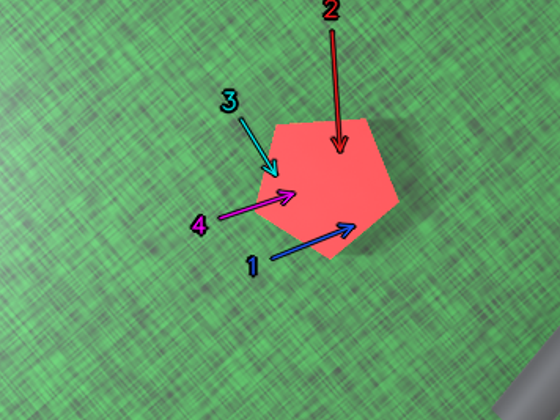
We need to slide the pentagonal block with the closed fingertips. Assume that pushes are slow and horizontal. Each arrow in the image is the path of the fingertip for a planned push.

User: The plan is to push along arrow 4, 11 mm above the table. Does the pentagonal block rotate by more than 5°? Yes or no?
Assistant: No
